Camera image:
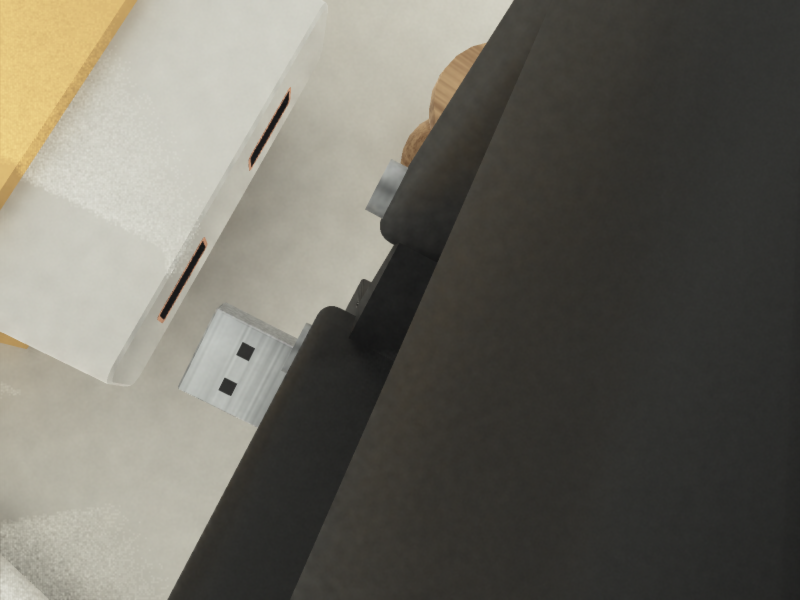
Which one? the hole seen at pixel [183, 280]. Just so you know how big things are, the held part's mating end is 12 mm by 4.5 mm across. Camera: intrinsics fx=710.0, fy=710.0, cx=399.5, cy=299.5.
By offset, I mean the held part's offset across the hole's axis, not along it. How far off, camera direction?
9.7 mm too close to the camera.

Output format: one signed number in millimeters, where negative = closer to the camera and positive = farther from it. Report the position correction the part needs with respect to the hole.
9.7

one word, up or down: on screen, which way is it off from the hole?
down

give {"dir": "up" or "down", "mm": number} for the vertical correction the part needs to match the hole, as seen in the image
{"dir": "up", "mm": 6.6}
